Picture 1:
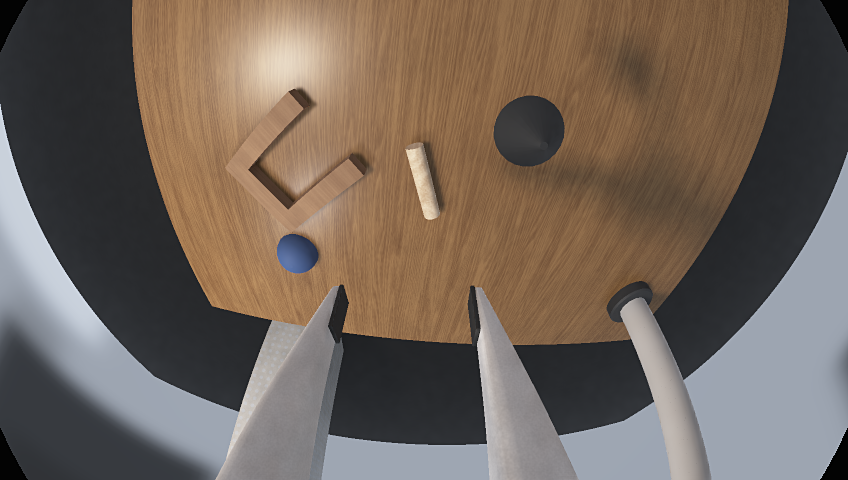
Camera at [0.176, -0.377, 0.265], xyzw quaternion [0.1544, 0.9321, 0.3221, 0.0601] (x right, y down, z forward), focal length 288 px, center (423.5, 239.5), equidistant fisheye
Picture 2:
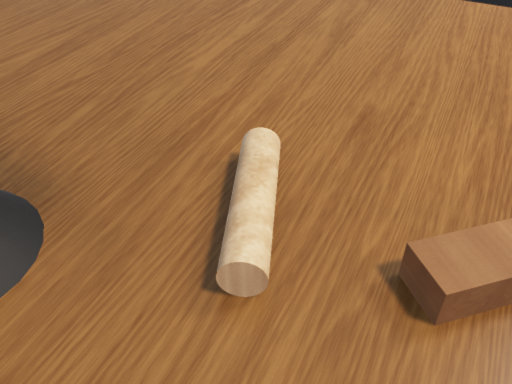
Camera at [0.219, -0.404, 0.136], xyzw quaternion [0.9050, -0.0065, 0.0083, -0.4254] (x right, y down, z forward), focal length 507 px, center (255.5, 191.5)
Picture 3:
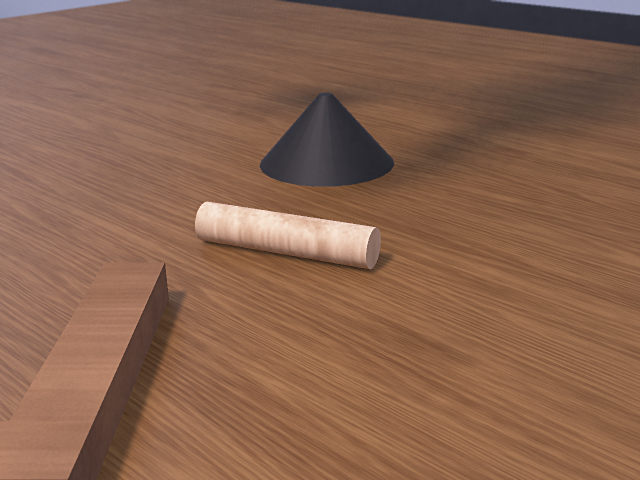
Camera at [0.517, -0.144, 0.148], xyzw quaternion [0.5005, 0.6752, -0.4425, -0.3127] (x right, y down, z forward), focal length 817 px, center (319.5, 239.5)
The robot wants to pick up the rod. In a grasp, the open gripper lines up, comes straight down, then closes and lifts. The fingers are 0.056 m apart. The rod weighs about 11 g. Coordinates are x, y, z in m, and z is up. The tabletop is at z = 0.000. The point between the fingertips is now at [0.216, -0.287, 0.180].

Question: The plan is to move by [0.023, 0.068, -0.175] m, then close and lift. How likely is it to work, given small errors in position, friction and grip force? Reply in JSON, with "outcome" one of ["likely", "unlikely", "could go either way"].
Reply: {"outcome": "likely"}

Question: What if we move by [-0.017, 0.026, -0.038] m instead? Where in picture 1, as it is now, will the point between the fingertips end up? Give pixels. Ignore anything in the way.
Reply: [453, 268]

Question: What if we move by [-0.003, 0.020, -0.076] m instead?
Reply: [427, 227]

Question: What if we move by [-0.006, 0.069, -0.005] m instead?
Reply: [456, 354]

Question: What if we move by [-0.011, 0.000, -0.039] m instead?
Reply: [430, 235]

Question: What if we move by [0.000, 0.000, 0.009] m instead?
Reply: [405, 310]

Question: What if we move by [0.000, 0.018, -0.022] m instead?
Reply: [421, 285]

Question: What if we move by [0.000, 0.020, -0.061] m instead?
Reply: [423, 243]

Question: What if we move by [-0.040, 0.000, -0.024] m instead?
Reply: [486, 240]
